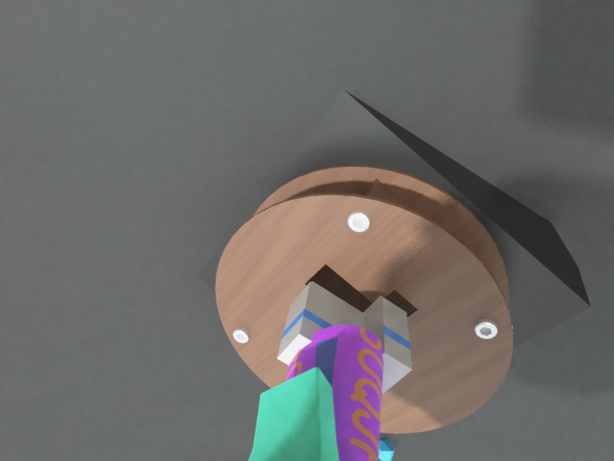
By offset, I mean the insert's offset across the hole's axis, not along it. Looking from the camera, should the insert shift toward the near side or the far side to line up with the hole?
Near side
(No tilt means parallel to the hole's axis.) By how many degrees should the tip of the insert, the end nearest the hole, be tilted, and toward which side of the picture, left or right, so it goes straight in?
10° to the right
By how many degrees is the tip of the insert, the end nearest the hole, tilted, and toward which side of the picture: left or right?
10° to the left
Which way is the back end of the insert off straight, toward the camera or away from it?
Toward the camera, by 4°.
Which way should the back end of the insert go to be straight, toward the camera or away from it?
Away from the camera, by 4°.
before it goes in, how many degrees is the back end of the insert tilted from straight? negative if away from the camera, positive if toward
+4°
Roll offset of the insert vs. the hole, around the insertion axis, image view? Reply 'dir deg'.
ccw 3
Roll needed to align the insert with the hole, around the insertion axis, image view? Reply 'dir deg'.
cw 3
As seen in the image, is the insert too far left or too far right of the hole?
Too far left
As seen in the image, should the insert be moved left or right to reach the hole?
Right
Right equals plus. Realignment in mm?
2 mm
